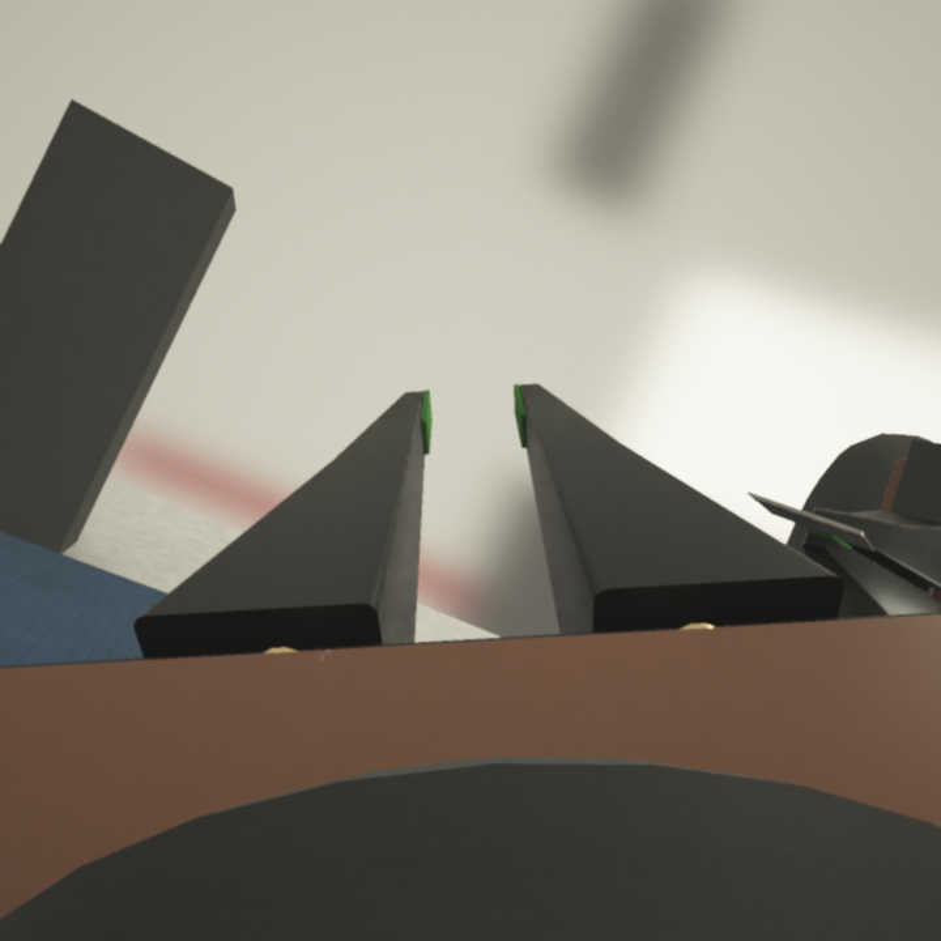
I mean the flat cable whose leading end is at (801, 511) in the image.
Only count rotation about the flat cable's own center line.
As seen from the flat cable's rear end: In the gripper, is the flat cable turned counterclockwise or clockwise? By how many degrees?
5° counterclockwise
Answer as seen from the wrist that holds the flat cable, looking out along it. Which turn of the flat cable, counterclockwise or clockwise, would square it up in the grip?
clockwise
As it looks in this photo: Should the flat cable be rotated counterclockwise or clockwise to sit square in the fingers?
counterclockwise
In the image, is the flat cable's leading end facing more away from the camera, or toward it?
toward
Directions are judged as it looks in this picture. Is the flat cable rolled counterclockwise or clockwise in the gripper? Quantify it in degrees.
5° clockwise
